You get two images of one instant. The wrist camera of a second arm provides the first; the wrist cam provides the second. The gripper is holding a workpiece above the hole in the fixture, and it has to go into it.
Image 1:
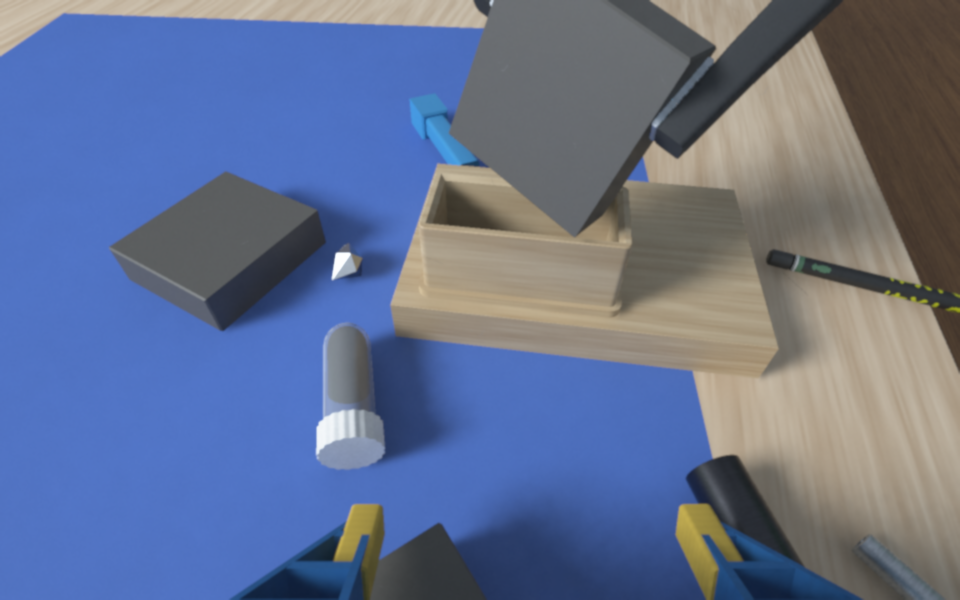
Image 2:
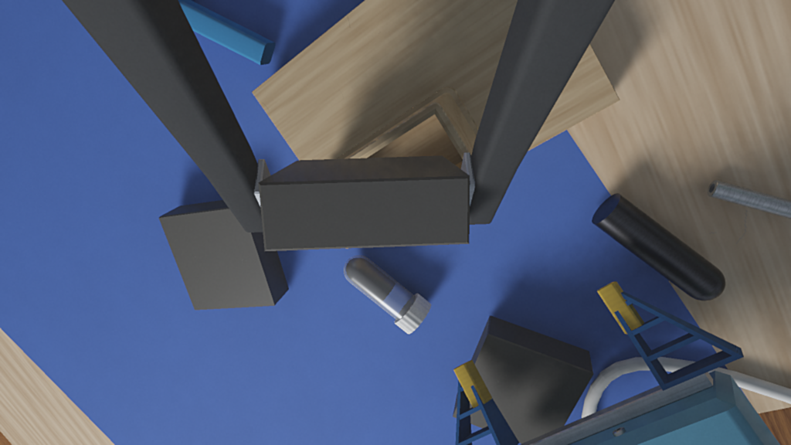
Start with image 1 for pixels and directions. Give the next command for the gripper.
Tilt the workpiece's rear end 18 degrees left, pivoting on its leading end. Roll it 32 degrees counterclockwise, as seen from its rear end. Shift the workpiece 4.3 mm closer to the camera. Then push it straight in.
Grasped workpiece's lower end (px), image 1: (524, 175)
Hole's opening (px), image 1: (527, 205)
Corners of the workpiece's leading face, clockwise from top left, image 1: (450, 135), (482, 121), (599, 216), (573, 236)
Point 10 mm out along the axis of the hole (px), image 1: (529, 180)
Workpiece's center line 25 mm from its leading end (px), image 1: (557, 111)
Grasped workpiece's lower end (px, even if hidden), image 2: (370, 181)
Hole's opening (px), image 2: (386, 182)
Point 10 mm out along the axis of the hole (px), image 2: (380, 189)
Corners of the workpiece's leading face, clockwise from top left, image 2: (299, 161), (440, 157), (440, 201), (302, 206)
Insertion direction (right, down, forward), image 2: [0.24, -0.37, 0.90]
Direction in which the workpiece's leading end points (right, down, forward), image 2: [-0.03, -0.22, 0.97]
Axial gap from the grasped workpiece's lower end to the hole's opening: 8.7 mm
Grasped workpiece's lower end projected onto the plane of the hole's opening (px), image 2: (377, 175)
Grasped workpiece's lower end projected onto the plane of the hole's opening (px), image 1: (523, 197)
